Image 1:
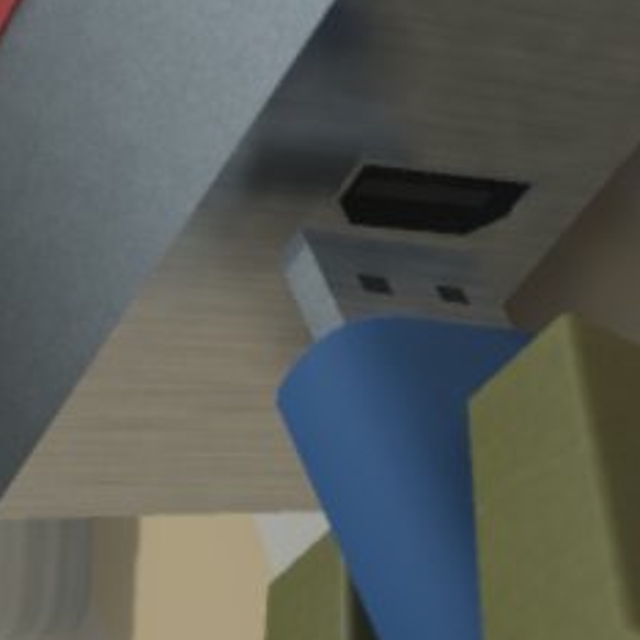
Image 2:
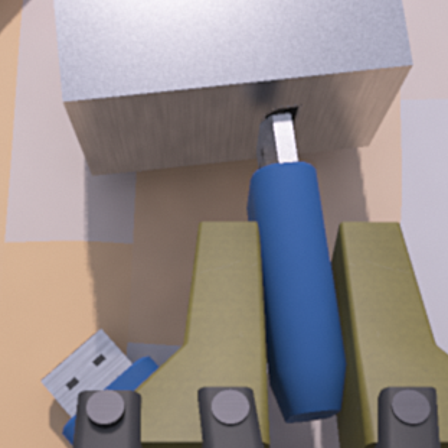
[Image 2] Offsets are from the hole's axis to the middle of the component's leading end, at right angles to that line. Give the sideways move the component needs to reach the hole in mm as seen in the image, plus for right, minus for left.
+1.3 mm

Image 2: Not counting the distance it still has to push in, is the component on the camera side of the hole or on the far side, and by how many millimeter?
On the camera side, 5.9 mm.

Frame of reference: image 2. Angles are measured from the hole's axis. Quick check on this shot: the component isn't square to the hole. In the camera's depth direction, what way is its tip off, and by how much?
Away from the camera, 4°

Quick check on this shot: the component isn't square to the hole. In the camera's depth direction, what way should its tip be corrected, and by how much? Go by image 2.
Toward the camera, 4°
